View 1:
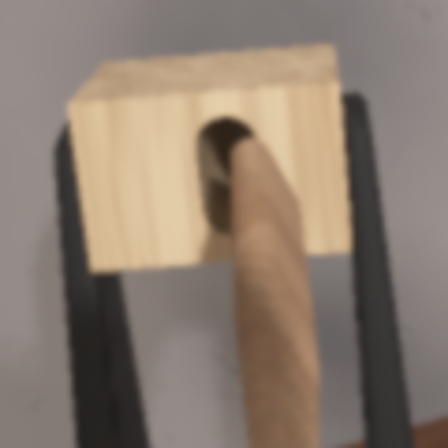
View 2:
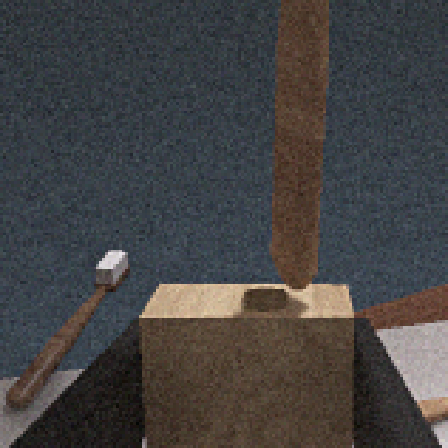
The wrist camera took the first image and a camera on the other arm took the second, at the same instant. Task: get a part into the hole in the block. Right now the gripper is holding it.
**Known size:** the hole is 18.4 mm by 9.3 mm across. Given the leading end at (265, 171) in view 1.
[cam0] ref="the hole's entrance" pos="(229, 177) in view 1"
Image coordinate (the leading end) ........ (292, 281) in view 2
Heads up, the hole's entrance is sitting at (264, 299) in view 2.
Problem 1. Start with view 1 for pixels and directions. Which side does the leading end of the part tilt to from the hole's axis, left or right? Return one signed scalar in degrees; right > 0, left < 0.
-3
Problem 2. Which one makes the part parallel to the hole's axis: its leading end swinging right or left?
Right
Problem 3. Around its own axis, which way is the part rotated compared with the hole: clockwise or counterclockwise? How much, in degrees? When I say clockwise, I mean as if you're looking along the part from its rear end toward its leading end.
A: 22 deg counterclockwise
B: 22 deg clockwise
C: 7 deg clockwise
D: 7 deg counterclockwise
A
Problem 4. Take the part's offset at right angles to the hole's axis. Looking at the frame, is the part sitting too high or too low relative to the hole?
Too high
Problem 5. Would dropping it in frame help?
Yes
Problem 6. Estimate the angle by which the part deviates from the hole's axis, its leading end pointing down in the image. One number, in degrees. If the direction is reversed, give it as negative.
-11
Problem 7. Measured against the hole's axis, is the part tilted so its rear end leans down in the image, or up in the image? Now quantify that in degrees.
Down, 11 deg
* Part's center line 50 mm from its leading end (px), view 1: (277, 360)
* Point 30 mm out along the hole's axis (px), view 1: (216, 236)
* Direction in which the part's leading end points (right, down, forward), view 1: [-0.07, -0.48, 0.87]
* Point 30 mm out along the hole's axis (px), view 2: (263, 148)
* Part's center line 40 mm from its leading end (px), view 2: (300, 82)
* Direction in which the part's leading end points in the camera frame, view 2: [-0.10, 0.89, 0.44]
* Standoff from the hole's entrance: 3.3 mm
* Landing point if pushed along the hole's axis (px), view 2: (292, 297)
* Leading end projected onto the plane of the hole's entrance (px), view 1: (266, 165)
